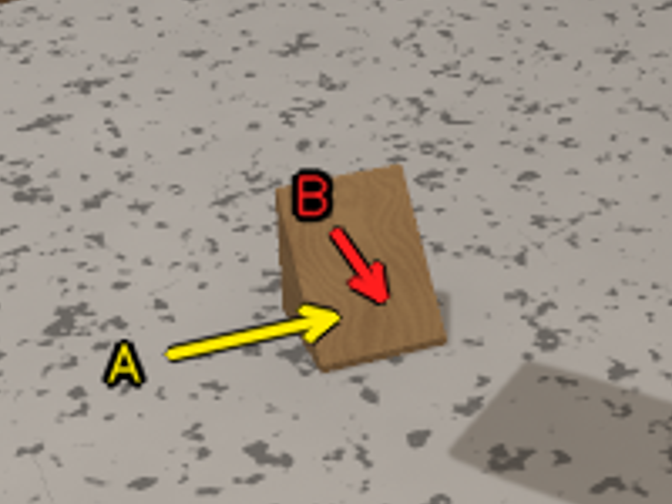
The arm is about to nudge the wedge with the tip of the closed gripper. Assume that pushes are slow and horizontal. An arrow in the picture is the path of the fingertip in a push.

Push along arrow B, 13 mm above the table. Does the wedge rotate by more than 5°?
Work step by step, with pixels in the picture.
The push goes from (336, 233) to (381, 296).
In the picture, it goes mostly down.
The center of mass is at (355, 276). Projected to the push's height, it's at (355, 283).
The push's line passes right of the center of mass.
Pushing down, right of the center of mass, turns it clockwise.
Answer: Yes
